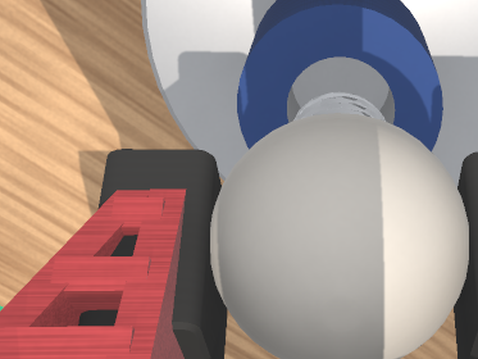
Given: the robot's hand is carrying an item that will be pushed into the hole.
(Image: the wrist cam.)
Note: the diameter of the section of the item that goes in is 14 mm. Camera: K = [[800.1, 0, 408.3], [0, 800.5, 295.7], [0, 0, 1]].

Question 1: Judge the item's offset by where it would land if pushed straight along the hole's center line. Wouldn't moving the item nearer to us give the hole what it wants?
Yes

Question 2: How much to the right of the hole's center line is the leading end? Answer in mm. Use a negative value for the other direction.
0

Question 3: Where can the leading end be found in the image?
(340, 139)

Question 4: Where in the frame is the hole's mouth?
(341, 111)

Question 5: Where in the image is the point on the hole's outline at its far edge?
(341, 161)

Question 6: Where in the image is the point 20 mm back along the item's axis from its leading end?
(341, 202)

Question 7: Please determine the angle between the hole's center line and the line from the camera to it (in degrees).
19 deg

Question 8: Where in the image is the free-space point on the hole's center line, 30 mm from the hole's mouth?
(342, 200)

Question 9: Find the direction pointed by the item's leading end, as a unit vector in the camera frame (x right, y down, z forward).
[-0.07, -0.53, 0.85]

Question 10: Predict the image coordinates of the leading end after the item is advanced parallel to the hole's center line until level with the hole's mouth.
(340, 121)

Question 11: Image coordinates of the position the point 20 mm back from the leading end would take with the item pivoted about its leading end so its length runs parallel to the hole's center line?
(341, 202)

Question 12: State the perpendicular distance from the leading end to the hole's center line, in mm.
2 mm
